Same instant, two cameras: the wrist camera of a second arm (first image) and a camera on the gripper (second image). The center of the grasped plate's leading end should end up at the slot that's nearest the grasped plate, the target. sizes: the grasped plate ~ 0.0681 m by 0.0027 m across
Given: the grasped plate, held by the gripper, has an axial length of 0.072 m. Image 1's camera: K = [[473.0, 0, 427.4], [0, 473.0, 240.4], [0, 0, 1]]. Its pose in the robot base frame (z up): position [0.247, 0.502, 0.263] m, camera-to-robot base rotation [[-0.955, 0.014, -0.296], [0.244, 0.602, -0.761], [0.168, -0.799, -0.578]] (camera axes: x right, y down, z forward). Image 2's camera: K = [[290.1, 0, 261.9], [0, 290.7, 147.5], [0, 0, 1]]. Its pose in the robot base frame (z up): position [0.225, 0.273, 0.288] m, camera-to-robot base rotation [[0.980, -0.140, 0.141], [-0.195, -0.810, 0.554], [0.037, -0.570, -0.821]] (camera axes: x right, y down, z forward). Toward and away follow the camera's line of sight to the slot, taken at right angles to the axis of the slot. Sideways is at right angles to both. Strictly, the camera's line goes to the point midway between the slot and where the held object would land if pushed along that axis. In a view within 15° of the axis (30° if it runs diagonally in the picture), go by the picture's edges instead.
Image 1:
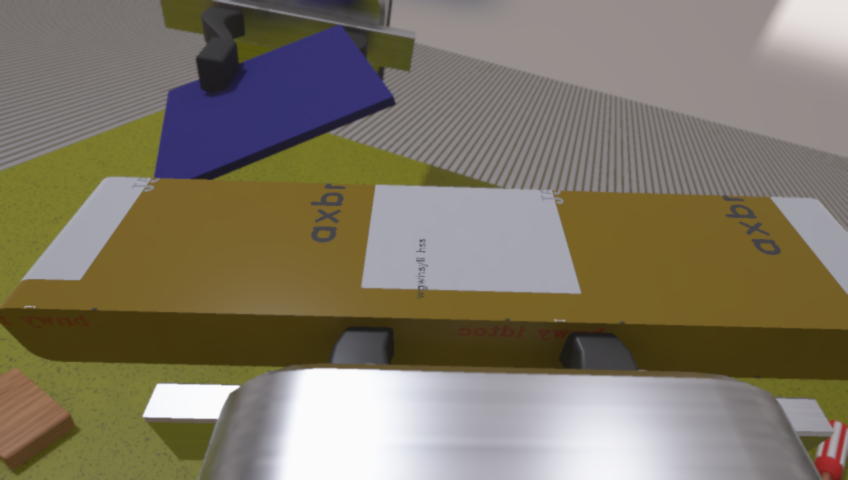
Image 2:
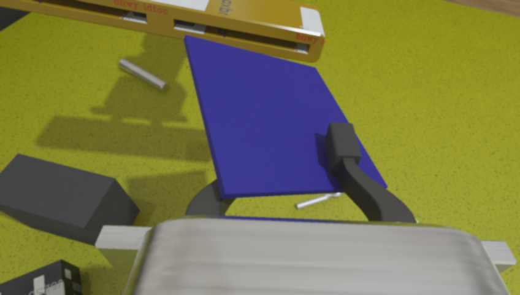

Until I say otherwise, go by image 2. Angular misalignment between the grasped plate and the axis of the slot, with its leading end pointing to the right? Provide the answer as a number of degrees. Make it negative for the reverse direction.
-19.6

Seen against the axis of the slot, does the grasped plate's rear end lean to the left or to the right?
Right

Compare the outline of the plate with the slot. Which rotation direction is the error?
Clockwise

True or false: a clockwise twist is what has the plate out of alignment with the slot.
True

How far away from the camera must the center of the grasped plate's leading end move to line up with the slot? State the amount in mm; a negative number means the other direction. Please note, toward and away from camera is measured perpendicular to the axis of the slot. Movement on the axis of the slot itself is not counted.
3

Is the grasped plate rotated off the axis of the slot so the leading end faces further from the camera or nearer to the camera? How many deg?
Nearer, 6.2°

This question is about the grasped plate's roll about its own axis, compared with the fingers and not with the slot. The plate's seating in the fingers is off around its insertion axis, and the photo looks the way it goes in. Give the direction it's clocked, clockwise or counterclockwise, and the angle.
clockwise, 25.7°

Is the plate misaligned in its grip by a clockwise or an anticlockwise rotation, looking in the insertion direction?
Clockwise
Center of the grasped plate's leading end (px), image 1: (277, 148)
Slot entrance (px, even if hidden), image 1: (292, 209)
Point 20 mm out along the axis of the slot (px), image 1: (308, 161)
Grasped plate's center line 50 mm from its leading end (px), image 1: (262, 81)
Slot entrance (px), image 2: (243, 36)
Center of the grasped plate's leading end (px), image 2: (257, 55)
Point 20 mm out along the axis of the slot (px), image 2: (239, 56)
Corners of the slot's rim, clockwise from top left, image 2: (173, 19), (310, 44), (307, 53), (173, 28)
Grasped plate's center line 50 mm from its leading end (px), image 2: (296, 139)
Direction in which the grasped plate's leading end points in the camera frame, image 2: [-0.29, -0.79, 0.54]
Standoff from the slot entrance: 21 mm
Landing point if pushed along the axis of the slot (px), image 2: (259, 34)
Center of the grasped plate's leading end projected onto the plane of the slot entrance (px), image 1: (256, 199)

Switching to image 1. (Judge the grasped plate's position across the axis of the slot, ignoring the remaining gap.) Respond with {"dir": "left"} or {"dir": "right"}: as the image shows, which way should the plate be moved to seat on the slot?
{"dir": "right"}

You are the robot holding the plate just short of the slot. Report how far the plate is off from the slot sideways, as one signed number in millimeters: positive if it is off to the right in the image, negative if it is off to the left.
-9 mm
